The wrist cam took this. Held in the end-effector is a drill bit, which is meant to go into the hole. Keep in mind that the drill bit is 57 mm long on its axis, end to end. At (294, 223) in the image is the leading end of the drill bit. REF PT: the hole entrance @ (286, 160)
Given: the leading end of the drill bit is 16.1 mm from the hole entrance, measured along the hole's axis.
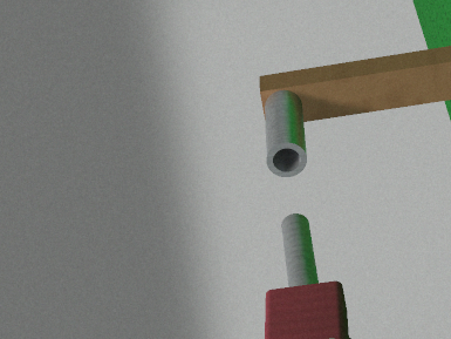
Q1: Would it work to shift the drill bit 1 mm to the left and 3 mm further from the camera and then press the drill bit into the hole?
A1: No. That move goes the wrong way. Tilt the drill bit's tail end 3° to the left, pivoting on its leading end. Move the drill bit 1 mm to the left and 3 mm nearer to the camera. Then push it straight in.
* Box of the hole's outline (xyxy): [272, 148, 300, 171]
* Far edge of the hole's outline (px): (287, 171)
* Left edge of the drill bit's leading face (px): (283, 224)
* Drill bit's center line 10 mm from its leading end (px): (299, 257)
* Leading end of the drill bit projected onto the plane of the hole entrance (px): (291, 173)
